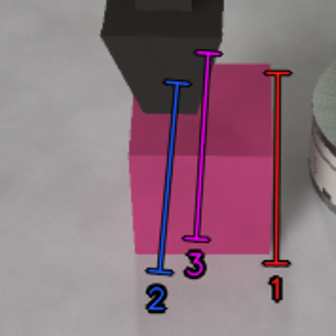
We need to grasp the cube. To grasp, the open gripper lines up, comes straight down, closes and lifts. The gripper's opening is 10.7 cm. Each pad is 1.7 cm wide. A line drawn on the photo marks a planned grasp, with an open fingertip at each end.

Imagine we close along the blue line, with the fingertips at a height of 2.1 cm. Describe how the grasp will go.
It's held firmly, and lifts cleanly.
